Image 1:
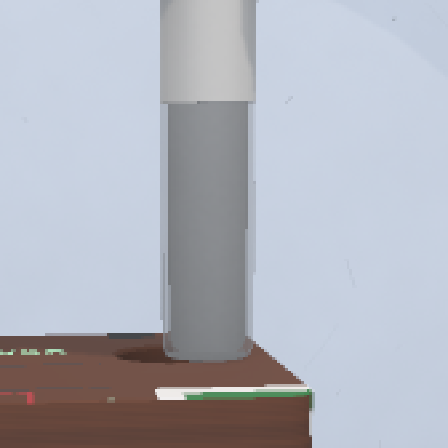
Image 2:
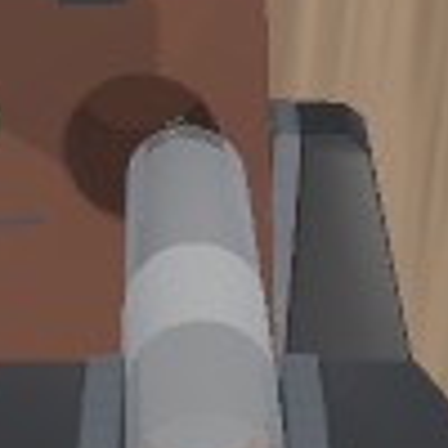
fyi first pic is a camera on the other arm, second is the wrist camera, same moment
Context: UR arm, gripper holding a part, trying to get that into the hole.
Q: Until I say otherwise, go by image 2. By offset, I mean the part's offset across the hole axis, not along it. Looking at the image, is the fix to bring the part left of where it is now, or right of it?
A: The fix is to bring it left.
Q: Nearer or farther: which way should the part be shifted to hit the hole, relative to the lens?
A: Nearer
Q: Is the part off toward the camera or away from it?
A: away
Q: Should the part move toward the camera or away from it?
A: toward
